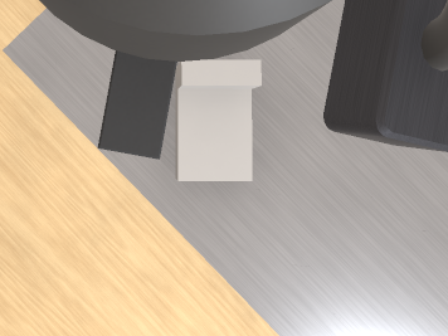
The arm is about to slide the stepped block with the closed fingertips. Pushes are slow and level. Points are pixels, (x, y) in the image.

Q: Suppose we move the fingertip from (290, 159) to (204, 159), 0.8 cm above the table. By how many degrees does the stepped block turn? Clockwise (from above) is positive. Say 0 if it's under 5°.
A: 39
